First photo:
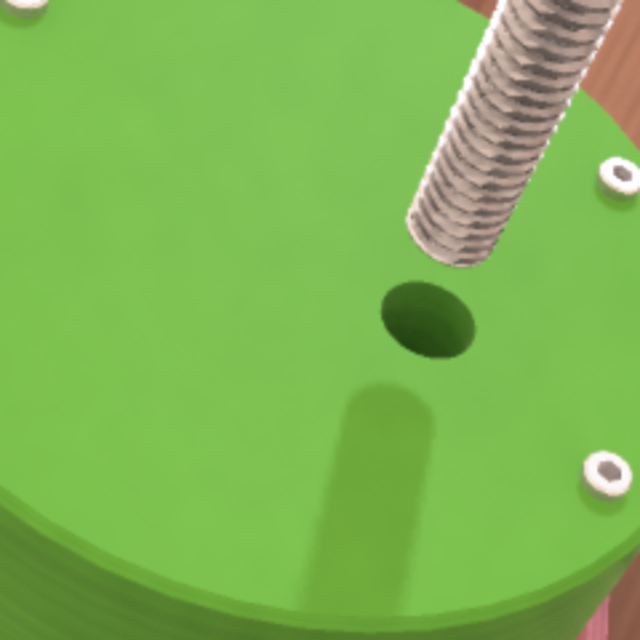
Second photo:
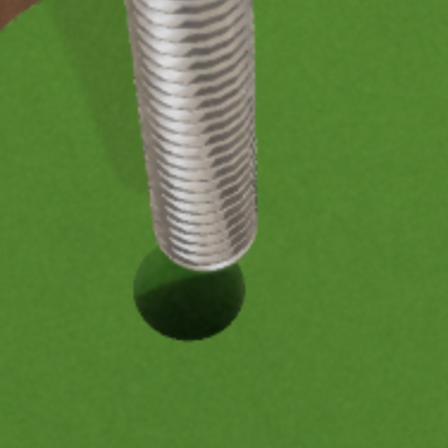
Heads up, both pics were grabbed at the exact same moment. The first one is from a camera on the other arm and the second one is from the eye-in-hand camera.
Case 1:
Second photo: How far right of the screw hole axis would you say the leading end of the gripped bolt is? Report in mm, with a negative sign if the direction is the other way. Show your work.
Tip at (205, 226), screw hole at (189, 287)
Gap along the axis ≈ 11.7 mm
Pushed straight in, it lands at (204, 288)
Its miss has a component of 15.2 px right
Scale that way ≈ 10.1 px/mm
Offset = 15.2 / 10.1 = 1.5 mm
Final answer: 1.5
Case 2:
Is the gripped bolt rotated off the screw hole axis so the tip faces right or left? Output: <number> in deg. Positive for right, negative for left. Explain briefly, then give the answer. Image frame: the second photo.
Tip at (205, 226)
30 mm back along its center line: (191, 26)
If it were straight, that would be at (210, 26)
The difference has a component of 18.7 px left
At about 12.64 px/mm, that's 18.7 / 12.64 = 1.5 mm
Its rear end leans asin(1.5 / 30) = 3° that way, so its tip points right
Final answer: 3
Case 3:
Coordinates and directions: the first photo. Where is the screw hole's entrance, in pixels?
(428, 319)
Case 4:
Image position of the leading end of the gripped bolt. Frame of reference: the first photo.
(449, 234)
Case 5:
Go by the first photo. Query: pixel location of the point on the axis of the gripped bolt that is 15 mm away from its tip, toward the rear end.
(502, 122)
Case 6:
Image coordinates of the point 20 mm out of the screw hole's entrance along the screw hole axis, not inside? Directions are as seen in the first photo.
(486, 180)
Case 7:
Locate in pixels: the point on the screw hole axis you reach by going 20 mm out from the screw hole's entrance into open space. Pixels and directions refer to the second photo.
(189, 176)
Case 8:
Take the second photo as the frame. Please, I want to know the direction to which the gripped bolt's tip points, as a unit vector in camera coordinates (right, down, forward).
[0.04, 0.70, 0.71]
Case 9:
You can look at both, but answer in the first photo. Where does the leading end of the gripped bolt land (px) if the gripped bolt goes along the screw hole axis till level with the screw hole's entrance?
(417, 312)
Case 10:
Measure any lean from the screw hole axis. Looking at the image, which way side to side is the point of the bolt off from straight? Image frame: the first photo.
Left
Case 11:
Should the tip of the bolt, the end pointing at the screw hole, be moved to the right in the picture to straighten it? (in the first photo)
Yes
